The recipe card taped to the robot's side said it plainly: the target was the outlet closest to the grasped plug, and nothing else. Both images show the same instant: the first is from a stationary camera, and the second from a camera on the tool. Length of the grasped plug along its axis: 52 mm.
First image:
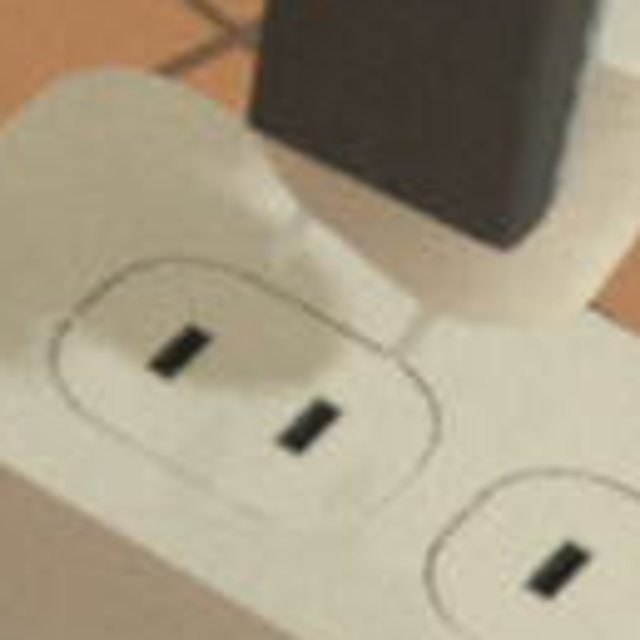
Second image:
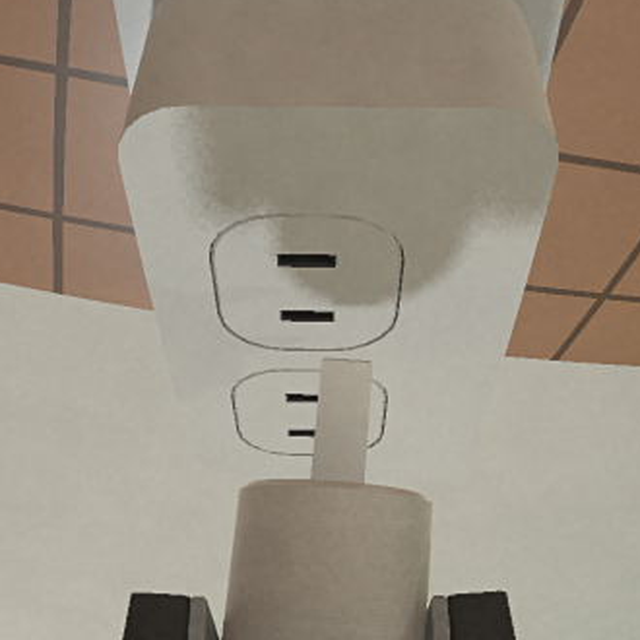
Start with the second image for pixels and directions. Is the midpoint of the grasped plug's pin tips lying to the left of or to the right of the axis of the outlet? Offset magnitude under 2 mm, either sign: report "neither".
Right

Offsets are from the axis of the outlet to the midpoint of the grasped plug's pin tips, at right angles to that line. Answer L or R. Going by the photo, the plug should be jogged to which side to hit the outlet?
L

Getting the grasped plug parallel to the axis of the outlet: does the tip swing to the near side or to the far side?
Far side

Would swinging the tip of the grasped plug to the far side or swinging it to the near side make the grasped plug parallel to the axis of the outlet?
Far side

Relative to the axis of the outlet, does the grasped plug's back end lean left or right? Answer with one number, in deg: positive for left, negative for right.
+4

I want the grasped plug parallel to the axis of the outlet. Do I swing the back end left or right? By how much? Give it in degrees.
Right, 4°

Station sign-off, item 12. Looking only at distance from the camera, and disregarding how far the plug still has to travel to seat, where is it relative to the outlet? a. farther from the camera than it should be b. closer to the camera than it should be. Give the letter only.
a

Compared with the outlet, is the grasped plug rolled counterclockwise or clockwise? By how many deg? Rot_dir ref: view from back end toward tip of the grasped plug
0°
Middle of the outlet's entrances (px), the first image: (244, 389)
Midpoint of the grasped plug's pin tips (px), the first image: (350, 294)
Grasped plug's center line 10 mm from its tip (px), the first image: (396, 226)
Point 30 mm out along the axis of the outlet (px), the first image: (316, 118)
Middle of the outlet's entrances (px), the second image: (307, 289)
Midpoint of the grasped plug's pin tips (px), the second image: (346, 373)
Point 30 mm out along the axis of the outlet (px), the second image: (301, 497)
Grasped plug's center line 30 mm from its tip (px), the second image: (327, 601)
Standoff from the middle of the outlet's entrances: 10 mm
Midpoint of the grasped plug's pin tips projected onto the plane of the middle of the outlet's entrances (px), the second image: (346, 309)
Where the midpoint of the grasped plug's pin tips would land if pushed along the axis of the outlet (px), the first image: (325, 384)

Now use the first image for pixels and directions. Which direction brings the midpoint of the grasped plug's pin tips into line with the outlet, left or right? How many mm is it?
Left, 6 mm

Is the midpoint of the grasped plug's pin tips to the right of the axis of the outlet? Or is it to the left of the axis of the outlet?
Right
